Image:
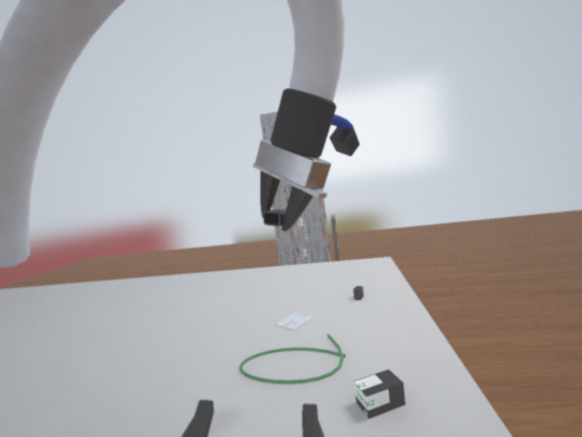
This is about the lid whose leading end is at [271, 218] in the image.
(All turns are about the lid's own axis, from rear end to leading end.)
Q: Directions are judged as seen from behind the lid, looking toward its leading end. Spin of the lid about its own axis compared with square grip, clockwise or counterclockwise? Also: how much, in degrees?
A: Clockwise, 20 deg
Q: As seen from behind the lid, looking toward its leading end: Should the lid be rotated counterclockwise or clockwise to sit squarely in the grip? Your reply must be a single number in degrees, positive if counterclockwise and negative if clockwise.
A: 20
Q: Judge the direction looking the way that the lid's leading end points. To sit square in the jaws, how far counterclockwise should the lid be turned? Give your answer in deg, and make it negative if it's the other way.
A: 20
